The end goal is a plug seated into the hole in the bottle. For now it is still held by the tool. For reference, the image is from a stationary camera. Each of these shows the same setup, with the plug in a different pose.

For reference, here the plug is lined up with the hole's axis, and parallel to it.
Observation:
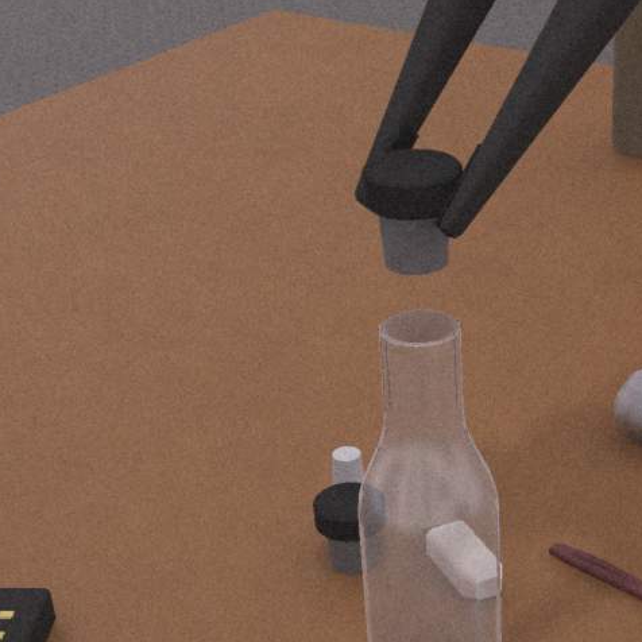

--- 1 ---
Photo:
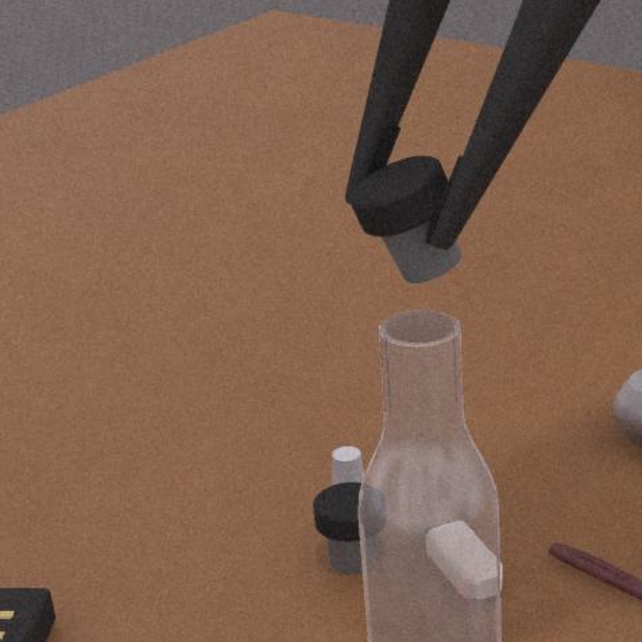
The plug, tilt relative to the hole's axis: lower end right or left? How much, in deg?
Right, 20°

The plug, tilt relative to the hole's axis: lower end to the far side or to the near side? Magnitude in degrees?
0°

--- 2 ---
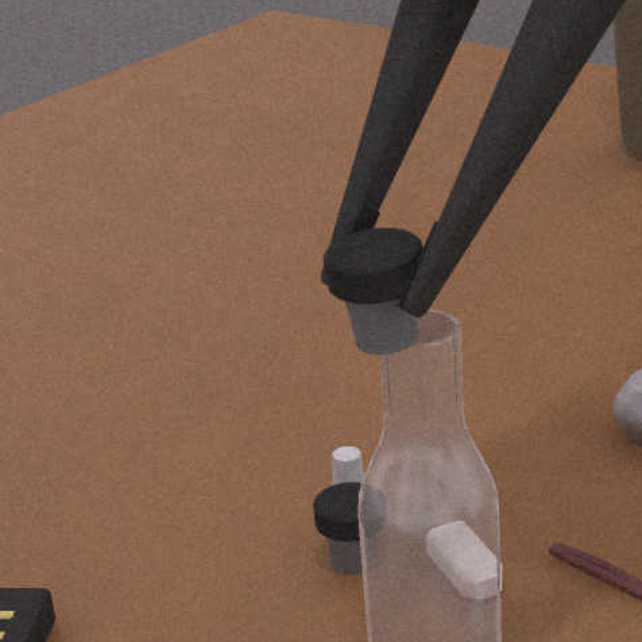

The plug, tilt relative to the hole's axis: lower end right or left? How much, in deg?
Right, 6°

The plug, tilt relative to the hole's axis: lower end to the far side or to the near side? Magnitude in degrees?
Far side, 1°

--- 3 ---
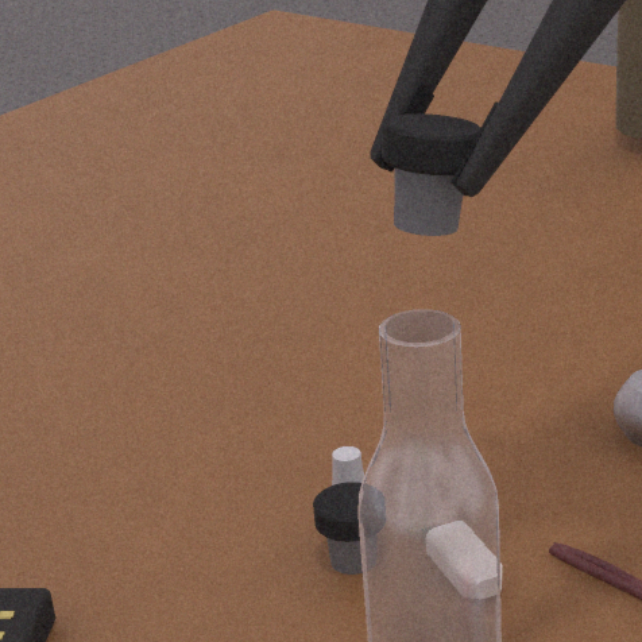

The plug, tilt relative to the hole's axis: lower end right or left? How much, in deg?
Left, 7°

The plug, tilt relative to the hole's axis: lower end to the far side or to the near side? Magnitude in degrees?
Near side, 7°

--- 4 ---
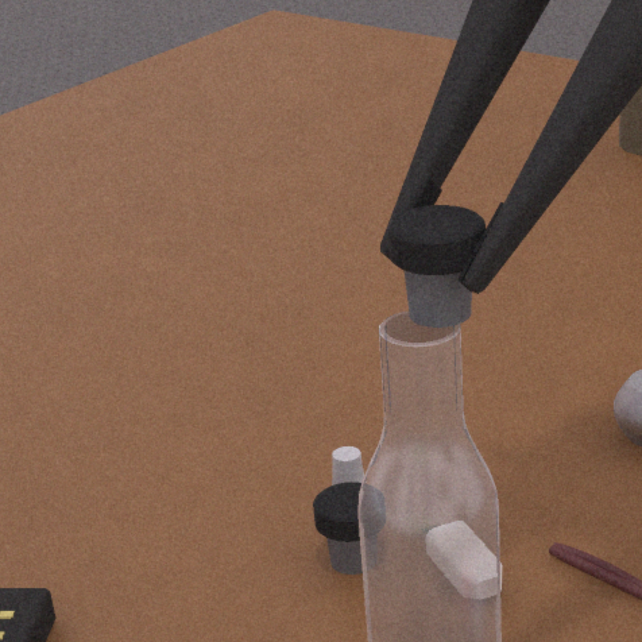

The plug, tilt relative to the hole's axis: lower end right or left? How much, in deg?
0°

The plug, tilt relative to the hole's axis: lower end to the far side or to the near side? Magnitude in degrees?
Near side, 1°

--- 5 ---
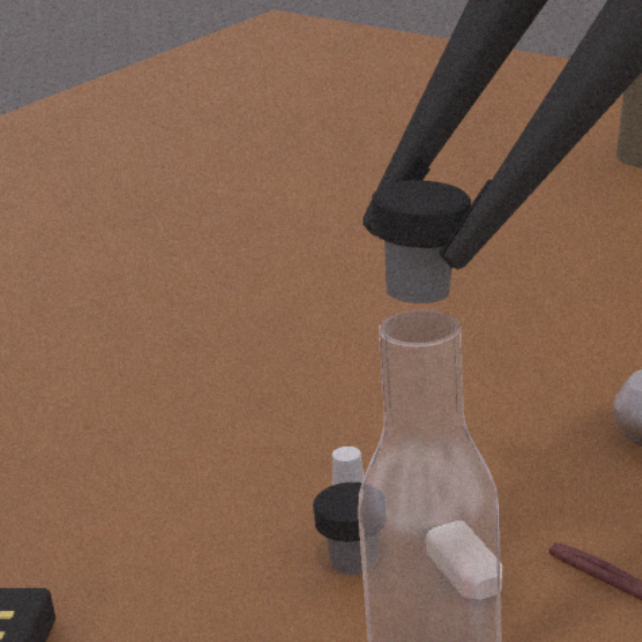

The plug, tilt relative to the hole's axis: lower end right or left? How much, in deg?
Left, 5°

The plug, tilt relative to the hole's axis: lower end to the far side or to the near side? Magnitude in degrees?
Near side, 3°
